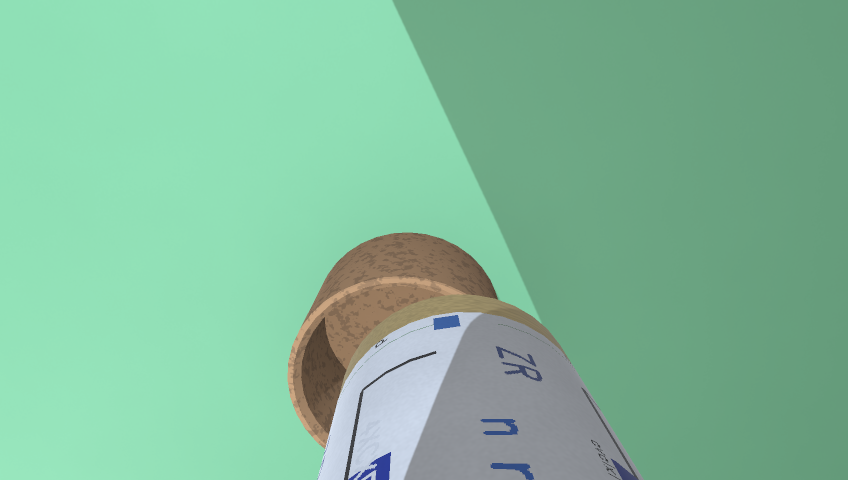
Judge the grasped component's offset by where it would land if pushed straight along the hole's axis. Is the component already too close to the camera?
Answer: Yes

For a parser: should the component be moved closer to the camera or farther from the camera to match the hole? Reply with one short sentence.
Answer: It should be moved farther from the camera.

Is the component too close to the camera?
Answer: Yes.

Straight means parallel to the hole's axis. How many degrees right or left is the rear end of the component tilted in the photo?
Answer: 2° right.

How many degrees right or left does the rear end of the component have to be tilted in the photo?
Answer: 2° left.

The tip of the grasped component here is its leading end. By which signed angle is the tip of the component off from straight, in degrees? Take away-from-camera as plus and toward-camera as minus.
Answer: +4°

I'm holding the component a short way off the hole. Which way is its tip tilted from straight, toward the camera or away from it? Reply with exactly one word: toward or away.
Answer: away

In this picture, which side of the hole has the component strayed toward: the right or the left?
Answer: It has strayed toward the right.
